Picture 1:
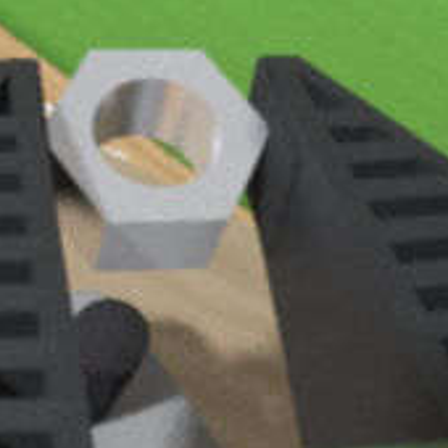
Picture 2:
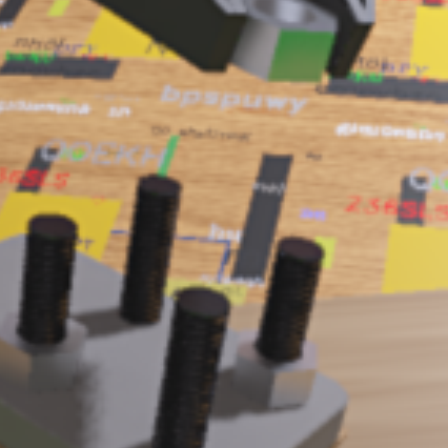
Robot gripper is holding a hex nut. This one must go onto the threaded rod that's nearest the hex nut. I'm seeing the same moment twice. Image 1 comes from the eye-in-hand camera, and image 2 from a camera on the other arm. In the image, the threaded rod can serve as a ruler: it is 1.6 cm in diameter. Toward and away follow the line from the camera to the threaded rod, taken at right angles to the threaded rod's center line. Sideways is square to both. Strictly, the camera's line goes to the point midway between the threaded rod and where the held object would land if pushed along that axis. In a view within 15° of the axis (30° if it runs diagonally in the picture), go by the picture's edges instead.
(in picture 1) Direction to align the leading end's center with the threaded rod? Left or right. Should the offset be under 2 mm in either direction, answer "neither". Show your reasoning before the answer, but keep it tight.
Leading end at [140, 186], threaded rod at [111, 335]
Gap along the axis ≈ 67.0 mm
Pushed straight on, it lands at [80, 334]
Its miss has a component of 27.9 px left
Scale that way ≈ 5.28 px/mm
Offset = 27.9 / 5.28 = 5.3 mm
Answer: Right
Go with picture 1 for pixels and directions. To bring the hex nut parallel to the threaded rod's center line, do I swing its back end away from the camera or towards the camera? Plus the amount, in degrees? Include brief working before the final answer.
Leading end at [140, 186]
10 mm back along its center line: [152, 146]
If it were straight, that would be at [153, 153]
The difference has a component of 6.2 px away from the camera
At about 6.92 px/mm, that's 6.2 / 6.92 = 0.9 mm
Its back end leans asin(0.9 / 10) = 5° that way, so its leading end points towards the camera
Answer: Towards, 5 degrees
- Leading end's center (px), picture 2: [270, 60]
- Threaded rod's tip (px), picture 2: [203, 299]
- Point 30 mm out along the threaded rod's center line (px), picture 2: [222, 197]
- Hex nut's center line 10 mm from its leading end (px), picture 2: [280, 23]
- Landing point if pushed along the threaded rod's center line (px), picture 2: [223, 298]
